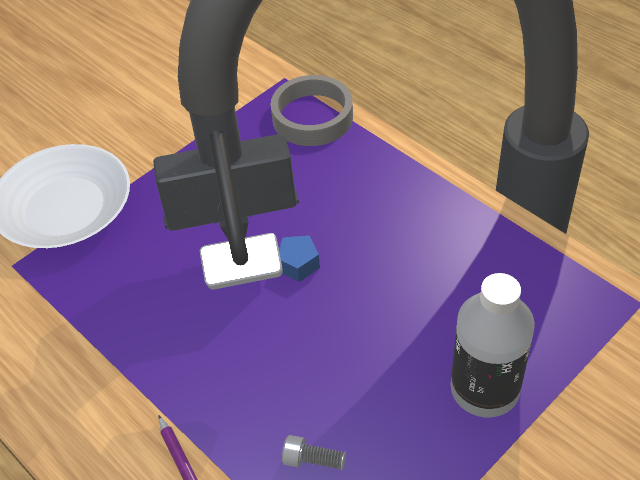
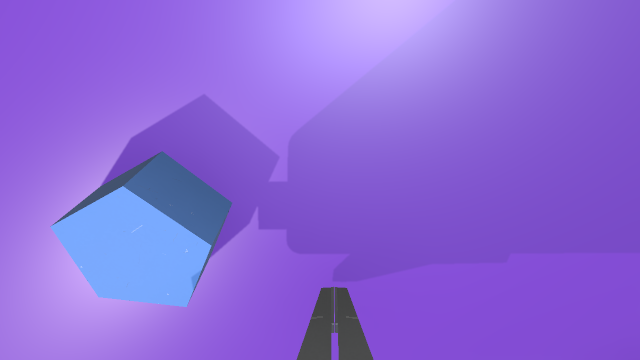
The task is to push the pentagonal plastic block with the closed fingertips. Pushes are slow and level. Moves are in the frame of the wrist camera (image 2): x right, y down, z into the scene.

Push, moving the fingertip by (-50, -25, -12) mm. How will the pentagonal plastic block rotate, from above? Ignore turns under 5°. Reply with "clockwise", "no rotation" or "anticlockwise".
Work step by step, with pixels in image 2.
The push goes from (334, 291) to (182, 226).
In image 2, it goes mostly left.
The center of mass is at (153, 232). Projected to the push's height, it's at (162, 220).
The push's line passes through the center of mass.
Pushing left, through the center of mass, slides it with almost no turn.
Answer: no rotation
